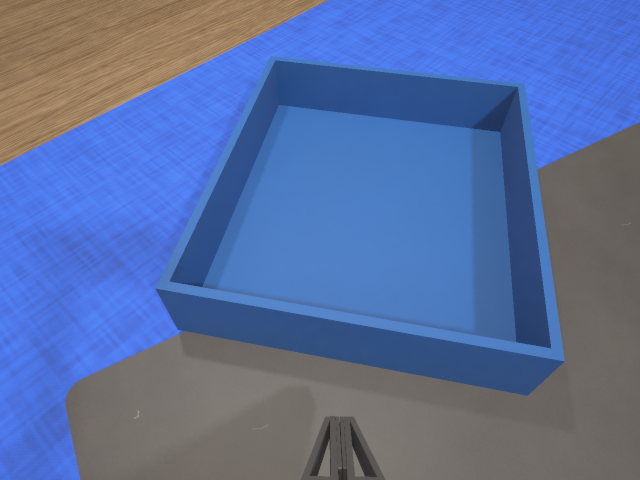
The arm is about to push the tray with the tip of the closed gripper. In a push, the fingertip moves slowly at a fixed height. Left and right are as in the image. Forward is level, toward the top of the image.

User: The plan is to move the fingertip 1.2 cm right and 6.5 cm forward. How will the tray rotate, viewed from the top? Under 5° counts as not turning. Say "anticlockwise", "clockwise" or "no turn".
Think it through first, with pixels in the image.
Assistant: The push goes from (339, 425) to (364, 262).
In the image, it goes mostly up.
The center of mass is at (371, 200). Projected to the push's height, it's at (375, 176).
The push's line passes through the center of mass.
Pushing up, through the center of mass, slides it with almost no turn.
Answer: no turn
